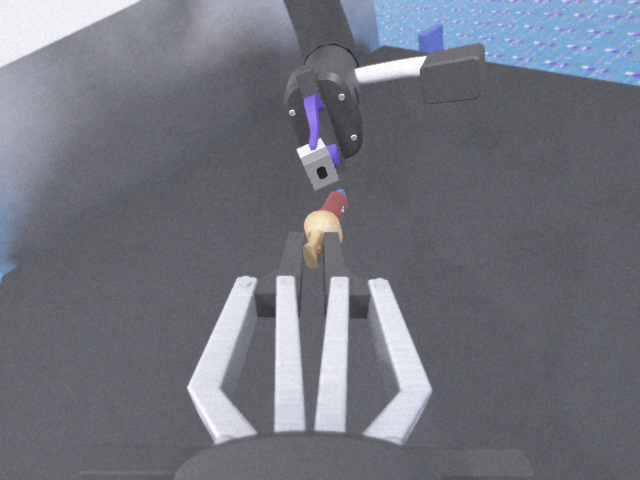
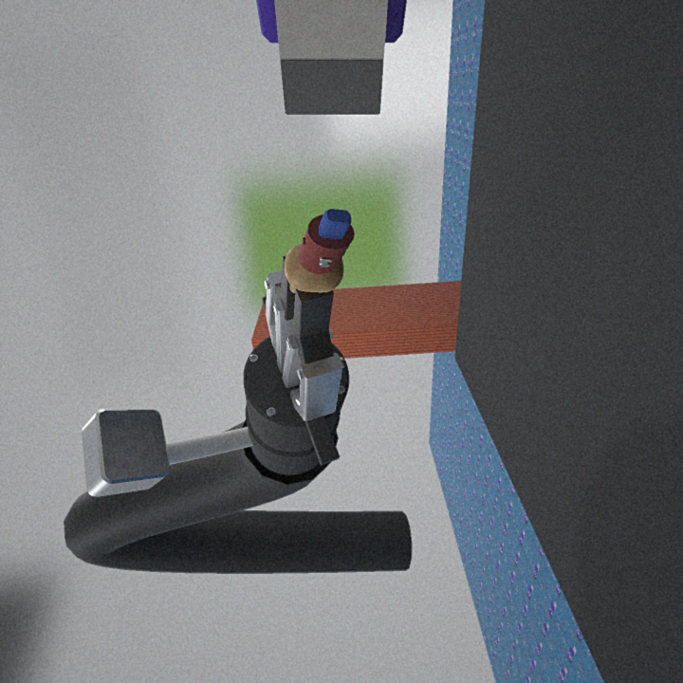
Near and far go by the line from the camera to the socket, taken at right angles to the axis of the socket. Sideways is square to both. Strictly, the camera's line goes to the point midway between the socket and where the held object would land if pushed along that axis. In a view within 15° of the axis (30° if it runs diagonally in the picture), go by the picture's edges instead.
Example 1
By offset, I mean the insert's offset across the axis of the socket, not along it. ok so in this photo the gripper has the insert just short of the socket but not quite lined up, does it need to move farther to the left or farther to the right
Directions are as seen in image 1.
farther to the left

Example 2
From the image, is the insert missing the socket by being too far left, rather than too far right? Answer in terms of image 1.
No

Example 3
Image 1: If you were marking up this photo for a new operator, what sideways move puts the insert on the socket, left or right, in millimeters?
Left, 4.9 mm

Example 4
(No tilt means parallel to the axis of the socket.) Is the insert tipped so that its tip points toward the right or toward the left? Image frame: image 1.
Its tip points toward the right.

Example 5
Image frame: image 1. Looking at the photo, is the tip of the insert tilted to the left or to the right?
To the right.

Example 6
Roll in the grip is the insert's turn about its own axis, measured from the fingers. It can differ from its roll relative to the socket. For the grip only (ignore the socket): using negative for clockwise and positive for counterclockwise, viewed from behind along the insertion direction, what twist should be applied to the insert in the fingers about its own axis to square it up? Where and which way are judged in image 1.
-17°

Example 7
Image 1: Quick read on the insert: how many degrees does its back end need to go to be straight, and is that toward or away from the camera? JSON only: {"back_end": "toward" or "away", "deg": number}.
{"back_end": "away", "deg": 17}

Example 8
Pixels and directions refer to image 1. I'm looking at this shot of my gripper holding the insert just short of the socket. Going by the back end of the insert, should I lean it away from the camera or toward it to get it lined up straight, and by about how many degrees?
Away from the camera, 17°

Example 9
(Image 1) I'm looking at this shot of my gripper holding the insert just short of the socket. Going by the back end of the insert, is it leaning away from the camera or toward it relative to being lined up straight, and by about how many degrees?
Toward the camera, 17°
